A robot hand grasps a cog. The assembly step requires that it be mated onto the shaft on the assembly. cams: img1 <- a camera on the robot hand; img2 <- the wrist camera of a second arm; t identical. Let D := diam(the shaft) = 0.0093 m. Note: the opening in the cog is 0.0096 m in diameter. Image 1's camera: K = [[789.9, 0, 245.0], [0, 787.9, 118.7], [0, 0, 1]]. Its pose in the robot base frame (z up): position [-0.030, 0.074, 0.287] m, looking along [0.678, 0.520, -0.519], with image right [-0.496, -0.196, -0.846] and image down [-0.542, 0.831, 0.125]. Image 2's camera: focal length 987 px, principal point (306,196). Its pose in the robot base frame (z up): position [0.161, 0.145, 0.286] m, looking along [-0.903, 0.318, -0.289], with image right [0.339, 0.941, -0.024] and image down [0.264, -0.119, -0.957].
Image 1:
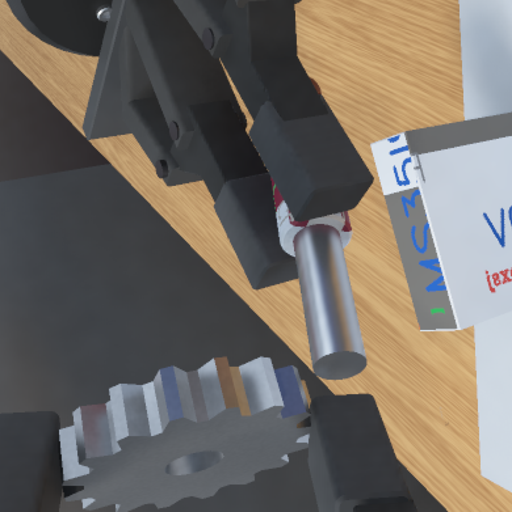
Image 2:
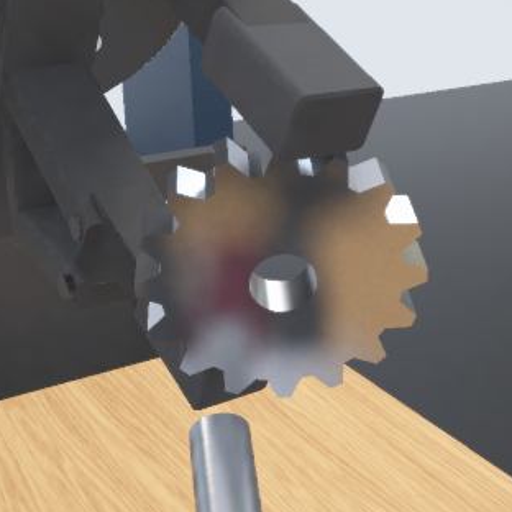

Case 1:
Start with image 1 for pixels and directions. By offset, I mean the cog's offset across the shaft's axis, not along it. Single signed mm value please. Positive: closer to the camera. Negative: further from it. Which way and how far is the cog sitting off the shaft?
-1

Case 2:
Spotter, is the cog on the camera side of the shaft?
No

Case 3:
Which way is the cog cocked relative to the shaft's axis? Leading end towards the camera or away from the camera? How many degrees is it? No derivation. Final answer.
Towards, 8°

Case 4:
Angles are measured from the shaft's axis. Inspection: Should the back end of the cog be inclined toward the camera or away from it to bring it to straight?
The back end should be inclined 8° toward the camera.

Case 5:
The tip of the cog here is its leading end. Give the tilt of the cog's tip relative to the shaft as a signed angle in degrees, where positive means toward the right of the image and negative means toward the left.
-9°

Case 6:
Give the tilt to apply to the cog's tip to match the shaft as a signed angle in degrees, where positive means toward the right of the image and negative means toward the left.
+9°

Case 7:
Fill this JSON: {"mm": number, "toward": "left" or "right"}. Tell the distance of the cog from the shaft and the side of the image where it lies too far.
{"mm": 27, "toward": "left"}
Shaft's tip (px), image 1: (340,365)
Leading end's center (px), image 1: (184,416)
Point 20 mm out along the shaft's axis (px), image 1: (361,484)
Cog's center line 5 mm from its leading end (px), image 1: (190,446)
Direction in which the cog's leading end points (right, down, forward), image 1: [-0.25, -0.74, 0.63]
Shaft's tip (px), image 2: (219,432)
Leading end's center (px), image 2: (283,283)
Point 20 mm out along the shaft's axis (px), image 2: (207,333)
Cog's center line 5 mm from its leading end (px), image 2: (280,264)
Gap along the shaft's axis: 0.006 m
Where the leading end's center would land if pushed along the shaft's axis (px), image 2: (289,312)
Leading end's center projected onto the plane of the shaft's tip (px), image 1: (183,384)

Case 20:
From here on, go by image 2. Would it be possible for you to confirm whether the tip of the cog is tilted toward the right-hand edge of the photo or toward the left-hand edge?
It is tilted toward the left-hand edge.

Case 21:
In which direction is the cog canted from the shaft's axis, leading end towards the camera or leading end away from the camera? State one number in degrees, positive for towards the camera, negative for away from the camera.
12

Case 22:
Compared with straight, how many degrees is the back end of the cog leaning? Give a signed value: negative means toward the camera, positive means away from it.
+12°
